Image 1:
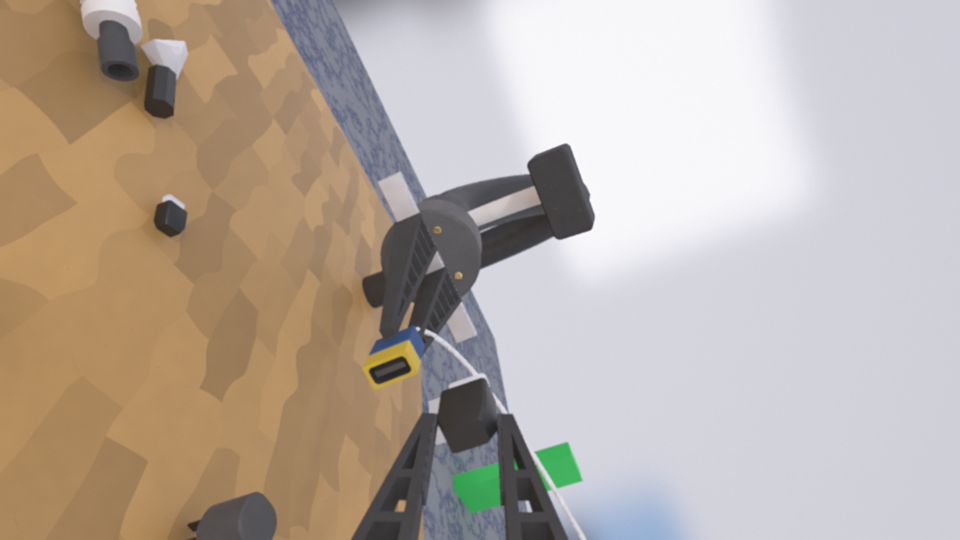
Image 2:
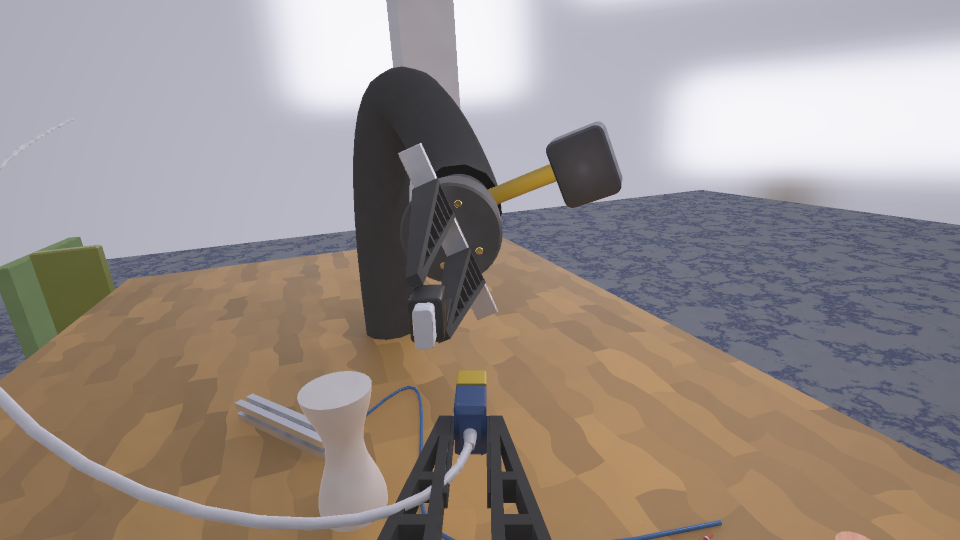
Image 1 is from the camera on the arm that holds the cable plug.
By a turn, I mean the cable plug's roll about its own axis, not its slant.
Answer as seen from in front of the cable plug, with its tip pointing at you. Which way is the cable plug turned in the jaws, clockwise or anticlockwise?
clockwise

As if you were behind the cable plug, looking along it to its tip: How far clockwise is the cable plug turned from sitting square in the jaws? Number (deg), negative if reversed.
-21

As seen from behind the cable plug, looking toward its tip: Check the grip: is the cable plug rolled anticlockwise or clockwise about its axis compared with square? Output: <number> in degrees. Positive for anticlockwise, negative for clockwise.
+21
